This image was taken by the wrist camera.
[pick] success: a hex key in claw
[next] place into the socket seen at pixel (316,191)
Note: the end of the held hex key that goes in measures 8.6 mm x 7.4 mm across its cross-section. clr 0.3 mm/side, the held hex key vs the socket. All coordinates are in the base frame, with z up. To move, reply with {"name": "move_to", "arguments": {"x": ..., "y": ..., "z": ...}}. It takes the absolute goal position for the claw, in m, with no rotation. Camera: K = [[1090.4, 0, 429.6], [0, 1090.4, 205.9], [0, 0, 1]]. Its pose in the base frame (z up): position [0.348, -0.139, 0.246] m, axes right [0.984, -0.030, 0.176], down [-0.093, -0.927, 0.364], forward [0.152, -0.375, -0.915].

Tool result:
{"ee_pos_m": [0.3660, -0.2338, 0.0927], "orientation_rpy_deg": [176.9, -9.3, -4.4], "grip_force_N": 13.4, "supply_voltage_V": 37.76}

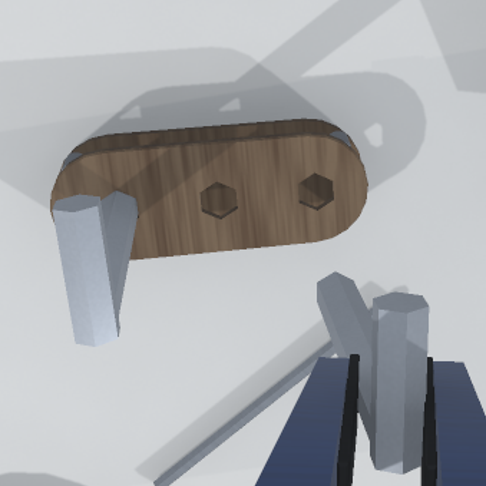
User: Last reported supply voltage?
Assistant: 37.76 V

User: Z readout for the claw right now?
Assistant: 0.0927
